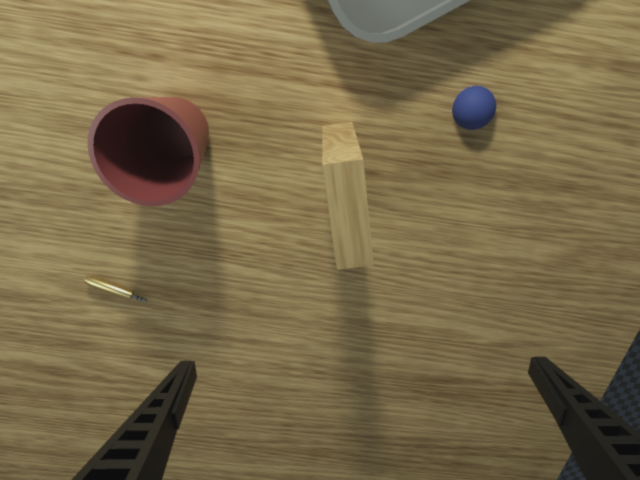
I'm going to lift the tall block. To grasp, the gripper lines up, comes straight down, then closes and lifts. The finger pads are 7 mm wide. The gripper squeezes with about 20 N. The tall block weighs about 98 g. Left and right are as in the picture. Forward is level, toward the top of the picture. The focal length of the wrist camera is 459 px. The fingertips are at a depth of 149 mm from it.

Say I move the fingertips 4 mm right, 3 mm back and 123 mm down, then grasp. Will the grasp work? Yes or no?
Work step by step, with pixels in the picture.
Open fingertips: [258, 225] and [447, 223]
Their height above the table: 115 mm
Way in: clear.
Between the pads: nothing. They close 9 mm short of it.
Answer: No

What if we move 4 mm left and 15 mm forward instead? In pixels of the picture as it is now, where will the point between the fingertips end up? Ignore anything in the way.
[351, 328]

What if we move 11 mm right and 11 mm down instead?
[390, 345]

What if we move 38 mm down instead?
[354, 302]

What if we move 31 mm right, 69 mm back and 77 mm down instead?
[402, 369]

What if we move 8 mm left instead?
[336, 366]

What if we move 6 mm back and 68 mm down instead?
[349, 277]

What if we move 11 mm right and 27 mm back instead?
[389, 426]
